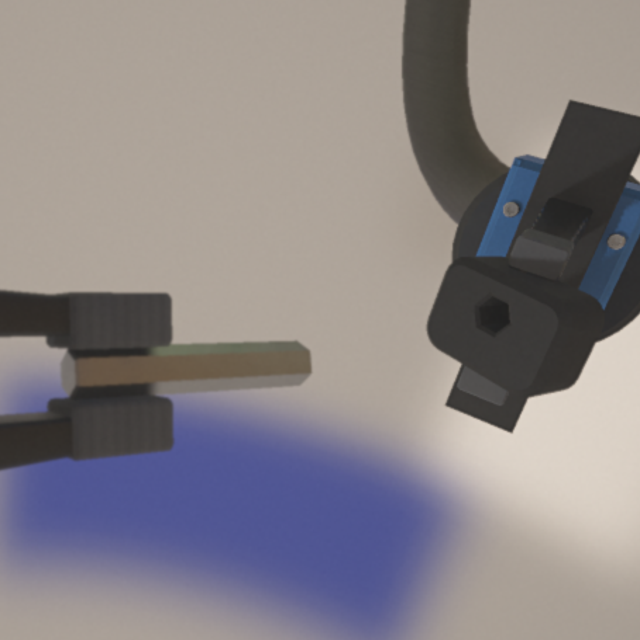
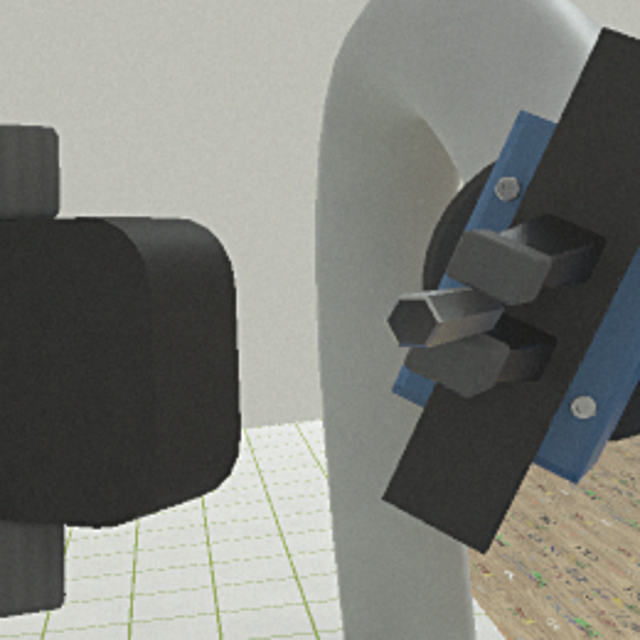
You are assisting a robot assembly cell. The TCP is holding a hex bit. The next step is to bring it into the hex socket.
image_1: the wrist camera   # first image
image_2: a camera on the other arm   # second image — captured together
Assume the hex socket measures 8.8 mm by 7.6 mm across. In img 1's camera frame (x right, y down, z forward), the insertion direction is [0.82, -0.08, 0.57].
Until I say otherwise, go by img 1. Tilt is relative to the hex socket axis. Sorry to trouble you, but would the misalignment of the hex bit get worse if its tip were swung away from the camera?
No
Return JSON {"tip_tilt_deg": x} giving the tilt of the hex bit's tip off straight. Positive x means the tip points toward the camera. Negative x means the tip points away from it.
{"tip_tilt_deg": 4.8}
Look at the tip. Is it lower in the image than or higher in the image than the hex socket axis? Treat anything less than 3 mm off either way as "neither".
Lower
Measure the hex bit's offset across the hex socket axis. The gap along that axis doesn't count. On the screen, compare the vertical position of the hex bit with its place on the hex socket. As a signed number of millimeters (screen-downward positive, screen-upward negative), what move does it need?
-5.5 mm
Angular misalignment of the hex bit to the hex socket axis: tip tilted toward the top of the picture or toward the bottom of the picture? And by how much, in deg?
Down, 3.4°
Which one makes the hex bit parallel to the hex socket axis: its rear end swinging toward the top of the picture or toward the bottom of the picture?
Down
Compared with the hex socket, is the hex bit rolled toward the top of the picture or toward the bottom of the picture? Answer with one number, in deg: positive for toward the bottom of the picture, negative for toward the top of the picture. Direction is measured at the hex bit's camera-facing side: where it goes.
-2.5
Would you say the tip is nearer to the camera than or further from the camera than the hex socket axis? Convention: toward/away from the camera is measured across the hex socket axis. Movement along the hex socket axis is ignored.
Nearer
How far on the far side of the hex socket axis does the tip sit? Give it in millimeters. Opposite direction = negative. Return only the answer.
-5.2
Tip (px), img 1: (300, 363)
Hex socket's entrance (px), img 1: (492, 314)
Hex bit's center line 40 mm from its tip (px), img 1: (89, 372)
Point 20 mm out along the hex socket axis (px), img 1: (438, 319)
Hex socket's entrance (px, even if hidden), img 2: (87, 386)
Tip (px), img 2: (412, 321)
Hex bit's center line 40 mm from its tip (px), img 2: (476, 308)
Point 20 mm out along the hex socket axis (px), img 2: (192, 366)
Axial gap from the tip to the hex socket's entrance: 66.7 mm
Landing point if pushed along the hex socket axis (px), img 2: (152, 366)
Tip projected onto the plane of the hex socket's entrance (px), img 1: (515, 336)
